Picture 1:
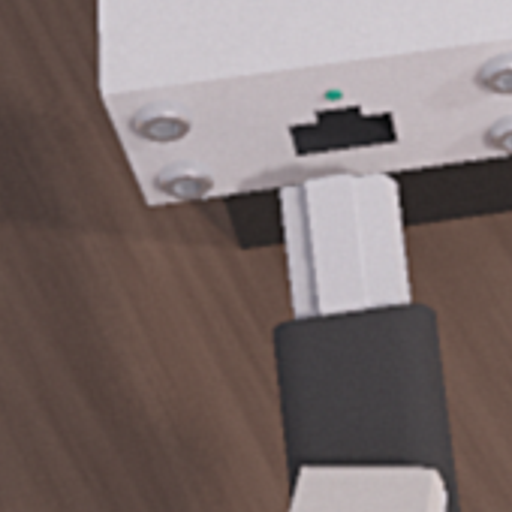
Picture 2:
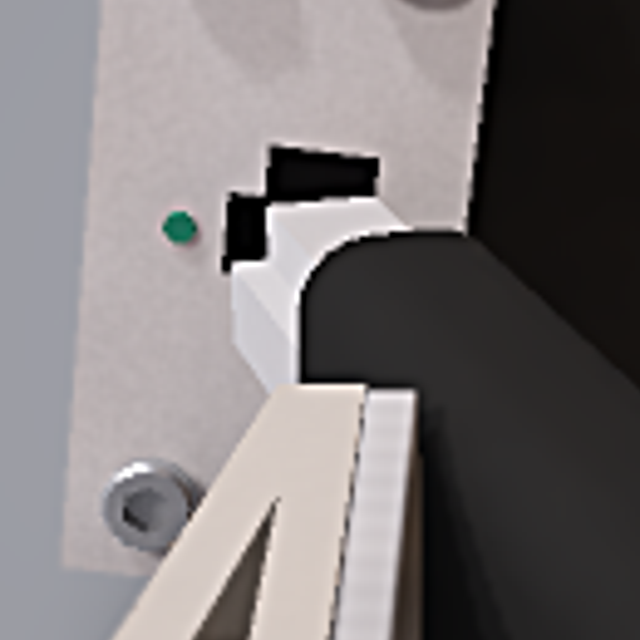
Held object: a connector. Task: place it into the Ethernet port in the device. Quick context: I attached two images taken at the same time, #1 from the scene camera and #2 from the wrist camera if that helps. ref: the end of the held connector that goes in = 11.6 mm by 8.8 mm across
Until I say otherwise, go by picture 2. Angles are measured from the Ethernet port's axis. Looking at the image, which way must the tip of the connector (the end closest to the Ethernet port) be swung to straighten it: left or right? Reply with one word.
right
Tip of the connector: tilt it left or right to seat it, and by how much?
Right by 20.3°
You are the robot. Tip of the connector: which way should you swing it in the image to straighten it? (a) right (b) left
a
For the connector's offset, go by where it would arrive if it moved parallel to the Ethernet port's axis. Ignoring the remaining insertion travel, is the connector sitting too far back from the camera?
Yes.
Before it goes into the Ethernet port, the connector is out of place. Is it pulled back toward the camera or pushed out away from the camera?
Pushed out
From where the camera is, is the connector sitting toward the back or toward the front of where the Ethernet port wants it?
back
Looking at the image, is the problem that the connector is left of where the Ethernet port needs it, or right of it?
It's right of it.
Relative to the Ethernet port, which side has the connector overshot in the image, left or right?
Right
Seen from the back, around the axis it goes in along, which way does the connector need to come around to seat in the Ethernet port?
Clockwise
